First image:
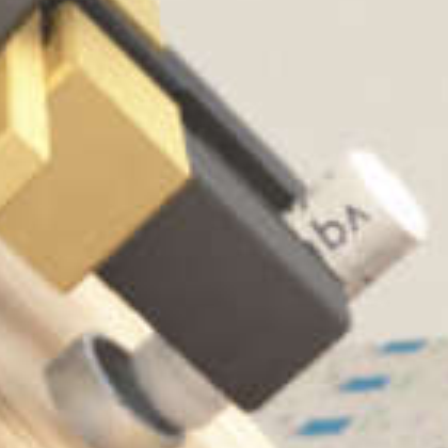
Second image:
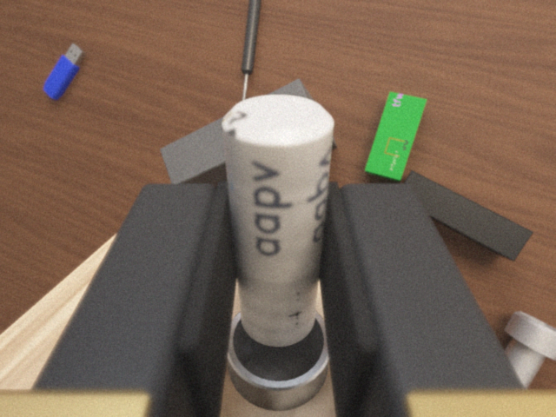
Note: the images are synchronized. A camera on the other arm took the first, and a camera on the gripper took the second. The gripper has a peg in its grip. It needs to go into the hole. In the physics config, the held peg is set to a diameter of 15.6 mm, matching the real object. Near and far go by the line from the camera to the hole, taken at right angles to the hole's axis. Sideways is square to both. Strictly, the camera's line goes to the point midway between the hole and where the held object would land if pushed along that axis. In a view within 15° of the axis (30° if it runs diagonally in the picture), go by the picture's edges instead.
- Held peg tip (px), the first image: (161, 395)
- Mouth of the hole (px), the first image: (137, 386)
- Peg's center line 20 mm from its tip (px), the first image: (261, 307)
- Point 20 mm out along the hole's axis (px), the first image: (236, 296)
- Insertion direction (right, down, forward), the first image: [-0.74, 0.59, 0.33]
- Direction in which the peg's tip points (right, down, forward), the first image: [-0.74, 0.59, 0.32]
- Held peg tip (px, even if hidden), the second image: (277, 317)
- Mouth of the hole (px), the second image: (278, 336)
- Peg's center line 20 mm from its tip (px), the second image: (277, 247)
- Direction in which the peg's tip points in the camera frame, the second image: [0.00, 0.81, 0.59]
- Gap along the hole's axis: 1.4 mm
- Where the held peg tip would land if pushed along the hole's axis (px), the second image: (277, 321)
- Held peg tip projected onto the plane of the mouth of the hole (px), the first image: (154, 401)
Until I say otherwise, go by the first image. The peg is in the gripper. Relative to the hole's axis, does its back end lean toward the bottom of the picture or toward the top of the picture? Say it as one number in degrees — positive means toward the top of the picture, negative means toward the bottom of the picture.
0
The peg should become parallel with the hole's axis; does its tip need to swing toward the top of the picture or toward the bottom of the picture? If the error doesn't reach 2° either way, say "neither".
neither
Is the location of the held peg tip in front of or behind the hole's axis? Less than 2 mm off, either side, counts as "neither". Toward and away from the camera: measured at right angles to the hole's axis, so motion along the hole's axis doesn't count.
neither
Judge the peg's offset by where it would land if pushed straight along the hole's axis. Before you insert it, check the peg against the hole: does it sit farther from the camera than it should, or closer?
Farther
